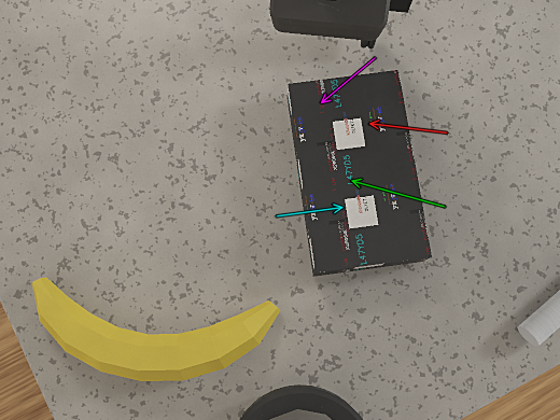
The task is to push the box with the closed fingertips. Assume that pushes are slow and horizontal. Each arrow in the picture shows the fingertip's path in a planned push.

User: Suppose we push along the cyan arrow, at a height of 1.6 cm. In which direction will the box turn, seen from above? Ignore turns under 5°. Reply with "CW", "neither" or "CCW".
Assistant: CCW
